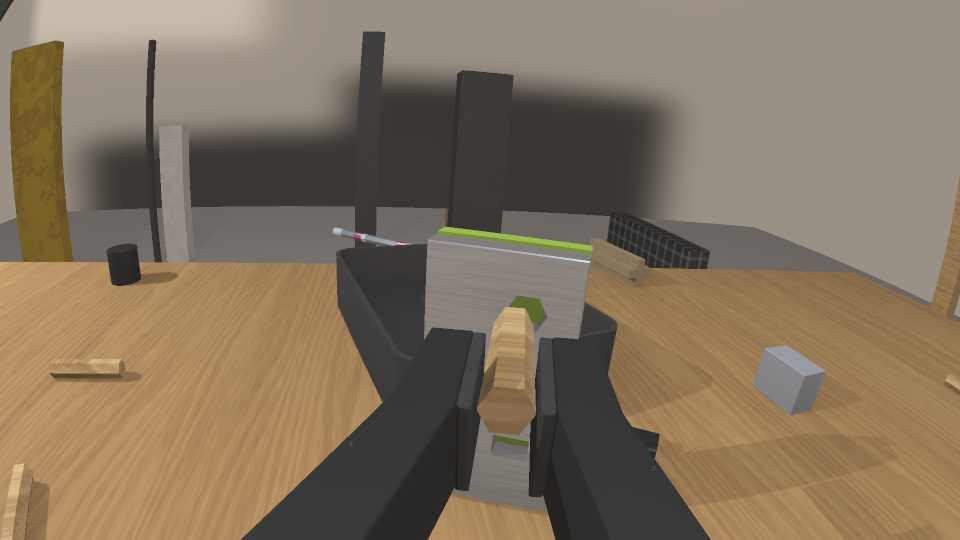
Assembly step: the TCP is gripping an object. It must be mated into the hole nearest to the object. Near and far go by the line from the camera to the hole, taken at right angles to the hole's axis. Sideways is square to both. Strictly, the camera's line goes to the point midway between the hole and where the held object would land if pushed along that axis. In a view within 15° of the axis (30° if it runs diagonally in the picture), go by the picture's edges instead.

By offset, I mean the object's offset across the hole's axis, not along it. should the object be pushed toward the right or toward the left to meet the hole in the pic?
toward the right
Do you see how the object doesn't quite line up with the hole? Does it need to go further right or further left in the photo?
It needs to go further right.
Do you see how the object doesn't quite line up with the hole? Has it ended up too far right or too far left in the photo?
It's ended up too far left.
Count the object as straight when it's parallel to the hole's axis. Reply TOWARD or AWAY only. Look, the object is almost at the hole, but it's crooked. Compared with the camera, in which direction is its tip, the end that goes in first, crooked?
AWAY
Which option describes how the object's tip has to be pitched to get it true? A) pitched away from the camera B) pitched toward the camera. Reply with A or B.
B
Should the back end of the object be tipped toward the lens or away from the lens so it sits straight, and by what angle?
Away from the lens, 7°
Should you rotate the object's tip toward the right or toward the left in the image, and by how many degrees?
Toward the right, 6°
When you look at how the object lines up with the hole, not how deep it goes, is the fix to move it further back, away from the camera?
No
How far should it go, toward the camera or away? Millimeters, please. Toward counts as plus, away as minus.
+1 mm
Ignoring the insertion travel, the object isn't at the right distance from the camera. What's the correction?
Bring it closer to the camera.
